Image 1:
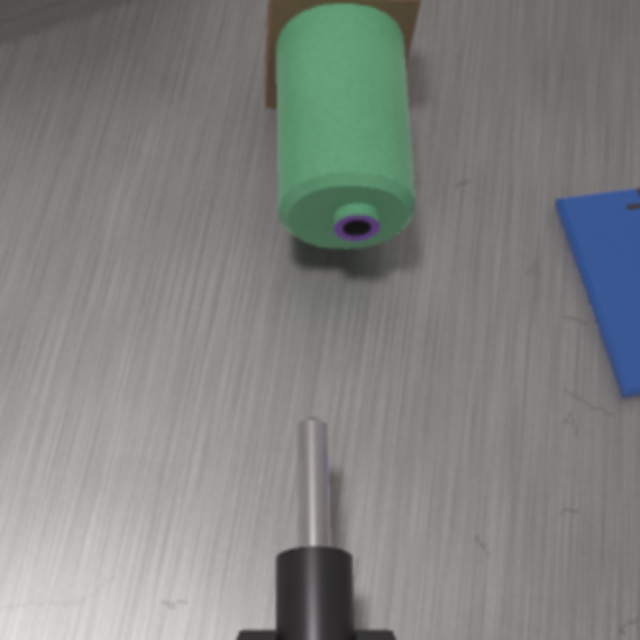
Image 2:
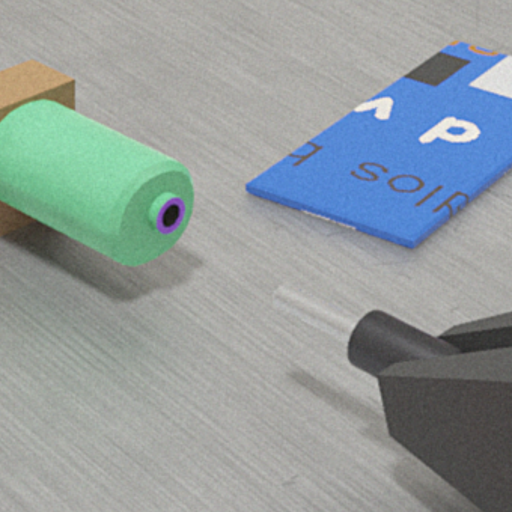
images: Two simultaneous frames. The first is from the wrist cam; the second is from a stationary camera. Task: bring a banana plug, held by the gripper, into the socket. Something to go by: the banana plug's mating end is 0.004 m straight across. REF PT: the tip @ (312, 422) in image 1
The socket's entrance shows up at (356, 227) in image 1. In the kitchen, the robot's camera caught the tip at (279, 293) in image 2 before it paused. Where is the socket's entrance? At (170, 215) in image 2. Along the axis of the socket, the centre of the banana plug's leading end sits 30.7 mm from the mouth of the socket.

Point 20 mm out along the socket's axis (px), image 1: (362, 353)
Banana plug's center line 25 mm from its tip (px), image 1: (315, 615)
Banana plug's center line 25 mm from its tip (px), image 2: (403, 356)
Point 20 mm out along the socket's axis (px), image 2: (260, 260)
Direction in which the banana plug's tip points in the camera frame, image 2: [-0.77, -0.34, 0.55]
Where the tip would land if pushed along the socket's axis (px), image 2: (139, 222)
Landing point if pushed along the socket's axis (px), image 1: (307, 220)
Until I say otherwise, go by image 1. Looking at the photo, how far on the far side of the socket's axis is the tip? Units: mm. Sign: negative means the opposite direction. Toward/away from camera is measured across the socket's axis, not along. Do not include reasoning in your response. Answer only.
-2
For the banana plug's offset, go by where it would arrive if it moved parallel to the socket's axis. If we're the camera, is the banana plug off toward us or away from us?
toward us
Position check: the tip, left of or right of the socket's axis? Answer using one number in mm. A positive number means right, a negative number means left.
-7
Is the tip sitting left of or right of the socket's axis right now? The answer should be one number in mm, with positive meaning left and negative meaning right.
+7
